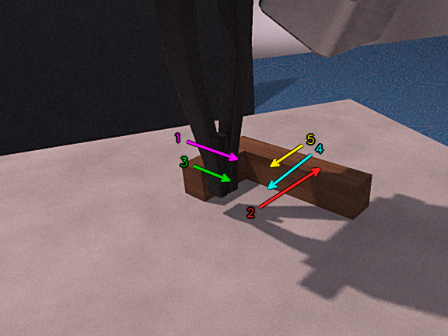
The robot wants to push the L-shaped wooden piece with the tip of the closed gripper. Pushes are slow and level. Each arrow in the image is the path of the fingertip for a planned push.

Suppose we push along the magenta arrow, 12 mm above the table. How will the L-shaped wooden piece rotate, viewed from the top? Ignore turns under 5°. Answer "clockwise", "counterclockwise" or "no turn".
no turn
